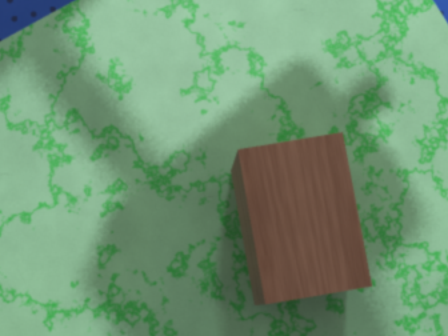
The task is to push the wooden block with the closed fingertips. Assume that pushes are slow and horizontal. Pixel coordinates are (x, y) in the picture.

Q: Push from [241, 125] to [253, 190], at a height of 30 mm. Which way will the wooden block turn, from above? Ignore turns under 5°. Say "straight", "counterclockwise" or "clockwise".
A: counterclockwise
